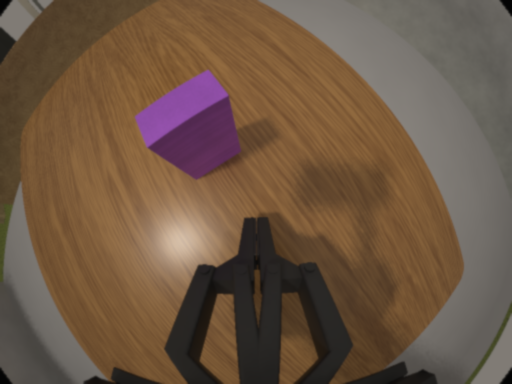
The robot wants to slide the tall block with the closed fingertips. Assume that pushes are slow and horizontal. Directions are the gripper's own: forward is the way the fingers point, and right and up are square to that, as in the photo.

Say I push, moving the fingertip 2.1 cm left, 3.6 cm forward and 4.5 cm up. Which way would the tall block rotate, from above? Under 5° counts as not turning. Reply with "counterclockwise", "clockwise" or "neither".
counterclockwise
